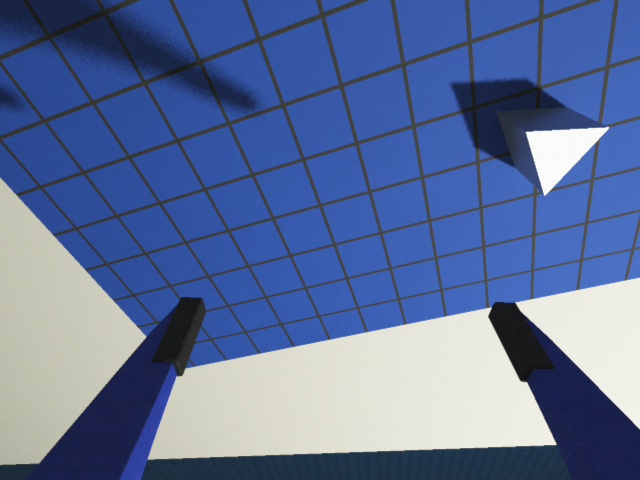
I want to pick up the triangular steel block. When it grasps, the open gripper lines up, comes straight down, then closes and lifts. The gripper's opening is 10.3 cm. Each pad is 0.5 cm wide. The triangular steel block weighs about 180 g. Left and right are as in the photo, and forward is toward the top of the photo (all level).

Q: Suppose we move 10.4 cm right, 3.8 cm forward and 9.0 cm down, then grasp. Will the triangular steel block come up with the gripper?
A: Yes.

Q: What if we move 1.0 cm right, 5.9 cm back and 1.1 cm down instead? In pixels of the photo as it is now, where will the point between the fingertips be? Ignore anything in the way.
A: (362, 378)

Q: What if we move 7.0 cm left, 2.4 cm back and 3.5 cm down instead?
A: (197, 287)
